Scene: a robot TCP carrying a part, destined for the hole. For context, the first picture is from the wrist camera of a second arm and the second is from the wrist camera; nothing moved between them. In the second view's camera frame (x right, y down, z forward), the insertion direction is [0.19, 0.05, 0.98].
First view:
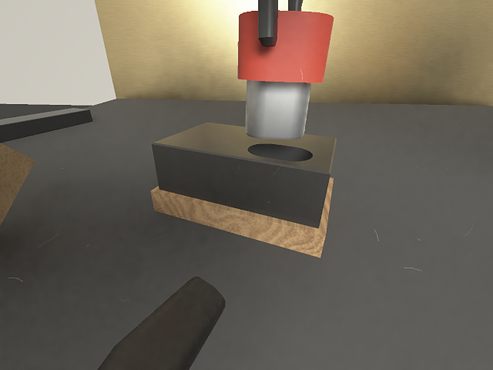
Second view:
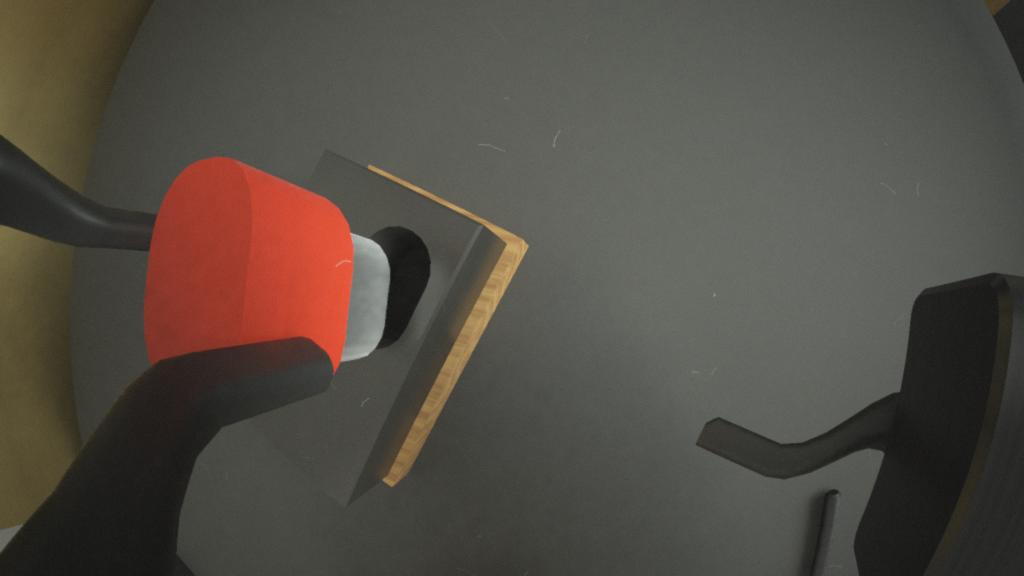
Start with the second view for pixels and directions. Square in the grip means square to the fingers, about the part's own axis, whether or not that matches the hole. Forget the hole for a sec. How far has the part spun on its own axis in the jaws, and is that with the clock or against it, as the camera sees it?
21.8 degrees against the clock
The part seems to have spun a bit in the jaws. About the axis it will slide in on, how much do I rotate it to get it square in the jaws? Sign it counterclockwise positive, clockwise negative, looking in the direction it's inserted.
-21.8°
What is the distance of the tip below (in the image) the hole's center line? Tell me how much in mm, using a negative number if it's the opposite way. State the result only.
2.9
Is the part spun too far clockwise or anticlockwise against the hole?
anticlockwise
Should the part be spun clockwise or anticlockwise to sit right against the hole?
clockwise
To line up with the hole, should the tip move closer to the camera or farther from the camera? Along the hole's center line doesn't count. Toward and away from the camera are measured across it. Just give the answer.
closer
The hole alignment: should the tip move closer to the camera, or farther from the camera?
closer
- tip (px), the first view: (274, 134)
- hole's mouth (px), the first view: (279, 151)
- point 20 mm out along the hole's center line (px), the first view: (283, 108)
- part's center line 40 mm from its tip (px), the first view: (283, 33)
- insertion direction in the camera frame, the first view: [-0.03, 0.89, 0.46]
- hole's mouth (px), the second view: (382, 287)
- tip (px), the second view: (357, 298)
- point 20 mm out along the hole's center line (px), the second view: (332, 282)
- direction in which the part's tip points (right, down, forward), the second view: [0.20, 0.06, 0.98]
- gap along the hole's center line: 7.6 mm
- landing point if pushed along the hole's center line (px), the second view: (374, 299)
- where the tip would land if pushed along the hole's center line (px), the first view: (272, 150)
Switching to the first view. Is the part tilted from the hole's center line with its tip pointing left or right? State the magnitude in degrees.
left, 0.5°
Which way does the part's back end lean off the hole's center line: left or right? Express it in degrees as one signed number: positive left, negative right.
-0.5
